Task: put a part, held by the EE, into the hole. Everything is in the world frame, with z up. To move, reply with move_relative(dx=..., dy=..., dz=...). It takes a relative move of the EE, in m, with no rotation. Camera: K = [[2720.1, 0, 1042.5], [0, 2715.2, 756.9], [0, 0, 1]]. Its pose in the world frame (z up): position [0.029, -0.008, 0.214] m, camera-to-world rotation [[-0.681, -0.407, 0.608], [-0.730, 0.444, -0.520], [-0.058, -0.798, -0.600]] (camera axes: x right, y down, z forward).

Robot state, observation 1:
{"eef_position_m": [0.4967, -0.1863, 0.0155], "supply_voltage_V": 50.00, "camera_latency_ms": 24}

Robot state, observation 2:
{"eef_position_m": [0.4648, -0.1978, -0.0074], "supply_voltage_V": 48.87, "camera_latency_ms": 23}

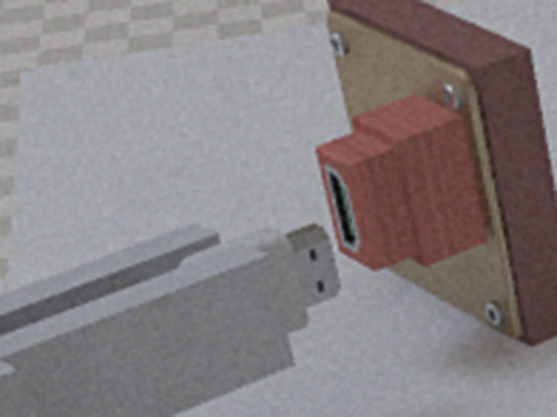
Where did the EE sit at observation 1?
[0.4967, -0.1863, 0.0155]
